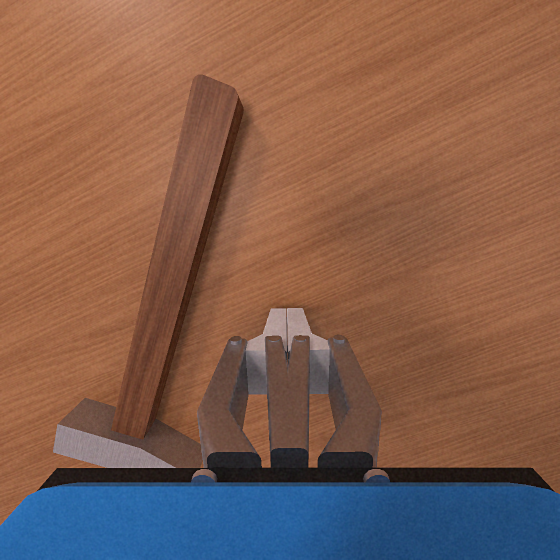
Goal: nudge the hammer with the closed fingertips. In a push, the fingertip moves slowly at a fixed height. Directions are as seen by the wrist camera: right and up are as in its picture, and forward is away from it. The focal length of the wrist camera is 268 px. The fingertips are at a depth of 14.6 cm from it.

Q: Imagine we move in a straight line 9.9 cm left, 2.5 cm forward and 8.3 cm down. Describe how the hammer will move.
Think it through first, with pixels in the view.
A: The push goes from (287, 325) to (131, 447).
In the view, it goes mostly left.
The center of mass is at (129, 422).
The push's line passes below the center of mass.
Pushing left, below the center of mass, turns it clockwise.
Answer: It slides, and turns clockwise by about 15° (seen from above).

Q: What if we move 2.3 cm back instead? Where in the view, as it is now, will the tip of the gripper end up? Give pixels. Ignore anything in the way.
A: (288, 333)

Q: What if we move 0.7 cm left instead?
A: (273, 325)

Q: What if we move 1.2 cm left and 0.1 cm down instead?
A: (264, 326)

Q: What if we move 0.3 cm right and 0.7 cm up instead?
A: (292, 312)
